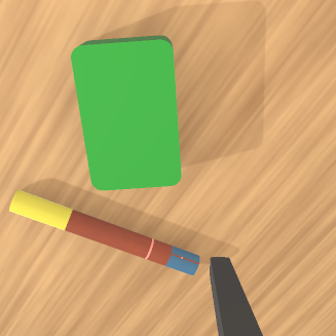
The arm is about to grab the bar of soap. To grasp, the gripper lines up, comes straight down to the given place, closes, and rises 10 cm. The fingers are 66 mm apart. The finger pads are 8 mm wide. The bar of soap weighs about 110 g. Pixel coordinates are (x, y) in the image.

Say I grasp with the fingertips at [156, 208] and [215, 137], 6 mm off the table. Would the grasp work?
No
